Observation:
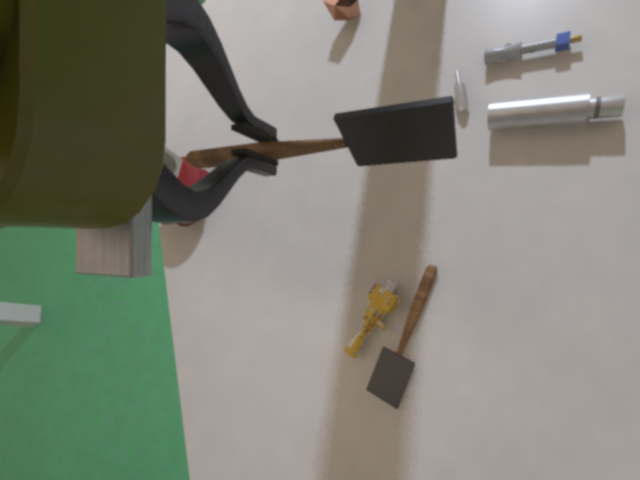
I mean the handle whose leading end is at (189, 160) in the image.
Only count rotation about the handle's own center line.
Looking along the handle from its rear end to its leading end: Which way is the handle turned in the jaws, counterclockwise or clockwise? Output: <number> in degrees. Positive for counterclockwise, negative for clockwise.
-22
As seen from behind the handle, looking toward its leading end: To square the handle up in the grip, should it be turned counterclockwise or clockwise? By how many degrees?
Counterclockwise, 22 degrees
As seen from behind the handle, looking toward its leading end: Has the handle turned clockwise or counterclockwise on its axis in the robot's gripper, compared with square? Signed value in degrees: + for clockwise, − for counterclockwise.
22
